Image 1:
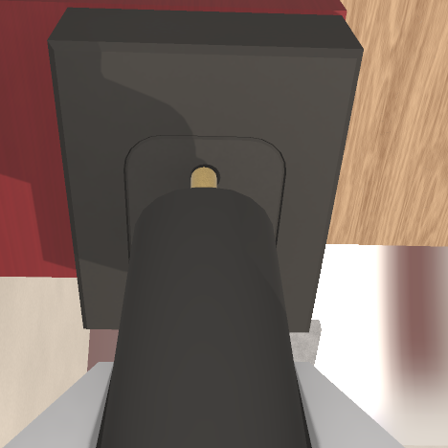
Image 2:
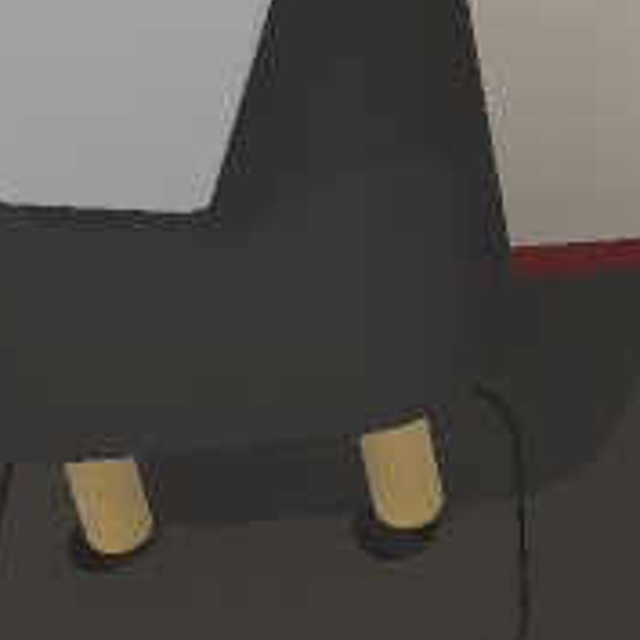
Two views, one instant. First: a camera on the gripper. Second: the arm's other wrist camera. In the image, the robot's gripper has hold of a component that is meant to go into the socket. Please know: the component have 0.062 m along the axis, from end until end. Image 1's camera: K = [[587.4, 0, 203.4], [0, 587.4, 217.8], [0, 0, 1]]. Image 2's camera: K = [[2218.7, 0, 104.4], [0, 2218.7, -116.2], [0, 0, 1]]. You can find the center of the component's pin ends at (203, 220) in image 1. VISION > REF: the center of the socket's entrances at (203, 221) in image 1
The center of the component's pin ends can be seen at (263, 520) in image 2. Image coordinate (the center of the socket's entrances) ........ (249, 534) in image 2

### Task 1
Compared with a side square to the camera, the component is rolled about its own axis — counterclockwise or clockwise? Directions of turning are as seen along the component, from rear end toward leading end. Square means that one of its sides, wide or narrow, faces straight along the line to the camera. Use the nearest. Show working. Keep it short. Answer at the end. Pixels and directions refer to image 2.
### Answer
Across its leading end, its midline runs from (90, 536) to (442, 505)
Square to the camera, that would run from (90, 565) to (436, 476)
So it's rolled about 13° clockwise
Answer: Clockwise
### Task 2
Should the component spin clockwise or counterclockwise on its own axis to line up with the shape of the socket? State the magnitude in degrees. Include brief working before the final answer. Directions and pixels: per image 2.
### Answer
Across its leading end, its midline runs from (90, 536) to (442, 505)
Matched to the socket, that would run from (90, 531) to (442, 509)
So it's rolled about 2° counterclockwise
Answer: Clockwise, 2°
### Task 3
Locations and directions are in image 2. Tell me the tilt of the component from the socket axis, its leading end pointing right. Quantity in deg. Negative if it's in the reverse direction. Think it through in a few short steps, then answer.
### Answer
Leading end at (263, 520)
20 mm back along its center line: (202, 283)
If it were straight, that would be at (209, 284)
The difference has a component of 6.8 px left
At about 16.54 px/mm, that's 6.8 / 16.54 = 0.4 mm
Its rear end leans asin(0.4 / 20) = 1° that way, so its leading end points right
Answer: 1
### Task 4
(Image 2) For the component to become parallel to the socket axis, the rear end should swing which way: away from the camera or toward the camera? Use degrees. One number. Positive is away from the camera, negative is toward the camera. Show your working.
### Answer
Leading end at (263, 520)
20 mm back along its center line: (202, 283)
If it were straight, that would be at (209, 284)
The difference has a component of 2.6 px away from the camera
At about 10.67 px/mm, that's 2.6 / 10.67 = 0.2 mm
Its rear end leans asin(0.2 / 20) = 1° that way, so its leading end points toward the camera
Answer: -1
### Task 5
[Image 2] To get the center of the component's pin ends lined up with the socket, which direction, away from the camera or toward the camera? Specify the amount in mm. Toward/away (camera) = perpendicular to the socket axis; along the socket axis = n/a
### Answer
Away, 0.3 mm
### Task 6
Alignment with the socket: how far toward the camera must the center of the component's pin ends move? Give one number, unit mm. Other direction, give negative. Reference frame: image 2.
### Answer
-0.3
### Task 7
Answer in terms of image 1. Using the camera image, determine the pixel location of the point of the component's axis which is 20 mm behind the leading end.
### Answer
(203, 297)
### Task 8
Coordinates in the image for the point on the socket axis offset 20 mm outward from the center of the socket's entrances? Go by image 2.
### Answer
(194, 300)
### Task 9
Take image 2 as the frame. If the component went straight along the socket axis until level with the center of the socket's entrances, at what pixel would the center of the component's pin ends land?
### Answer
(266, 534)
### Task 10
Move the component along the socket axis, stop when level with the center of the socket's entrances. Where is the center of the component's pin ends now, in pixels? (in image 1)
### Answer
(203, 216)
